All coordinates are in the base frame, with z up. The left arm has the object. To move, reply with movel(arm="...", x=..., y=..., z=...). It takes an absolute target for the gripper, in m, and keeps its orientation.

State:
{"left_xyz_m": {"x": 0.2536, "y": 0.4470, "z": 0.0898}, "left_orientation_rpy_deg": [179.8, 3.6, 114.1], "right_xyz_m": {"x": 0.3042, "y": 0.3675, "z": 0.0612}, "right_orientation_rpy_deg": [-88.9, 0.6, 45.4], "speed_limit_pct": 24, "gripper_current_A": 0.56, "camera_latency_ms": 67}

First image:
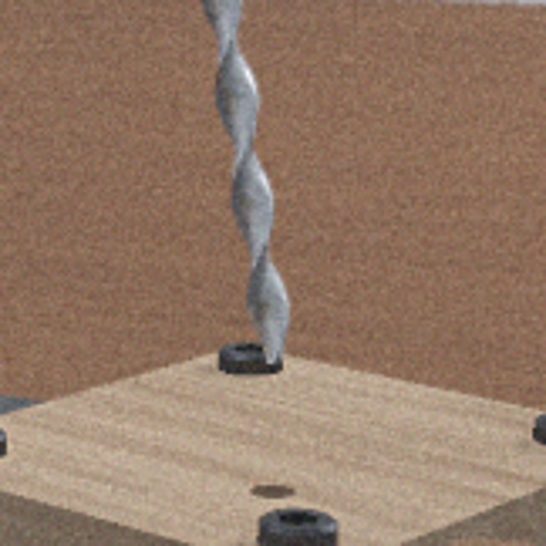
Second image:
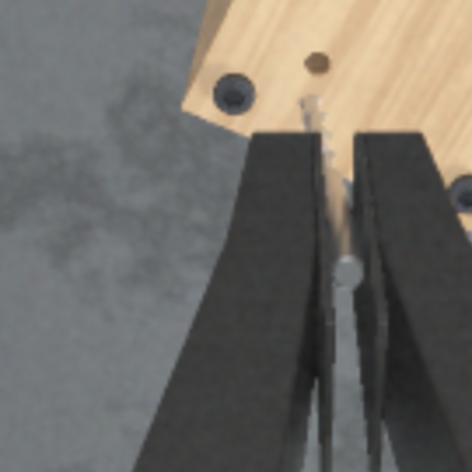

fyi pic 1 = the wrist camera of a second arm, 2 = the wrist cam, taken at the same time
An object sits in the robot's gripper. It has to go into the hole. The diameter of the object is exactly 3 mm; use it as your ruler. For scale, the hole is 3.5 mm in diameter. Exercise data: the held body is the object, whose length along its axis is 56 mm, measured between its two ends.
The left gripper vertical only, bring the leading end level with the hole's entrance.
movel(arm="left", x=0.2536, y=0.4470, z=0.0795)
